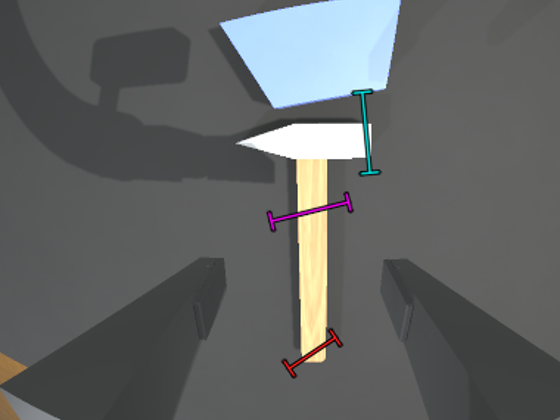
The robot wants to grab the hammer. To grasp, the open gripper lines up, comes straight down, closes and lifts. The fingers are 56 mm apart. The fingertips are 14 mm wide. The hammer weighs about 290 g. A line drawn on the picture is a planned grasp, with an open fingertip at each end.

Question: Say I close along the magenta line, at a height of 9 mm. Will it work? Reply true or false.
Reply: true
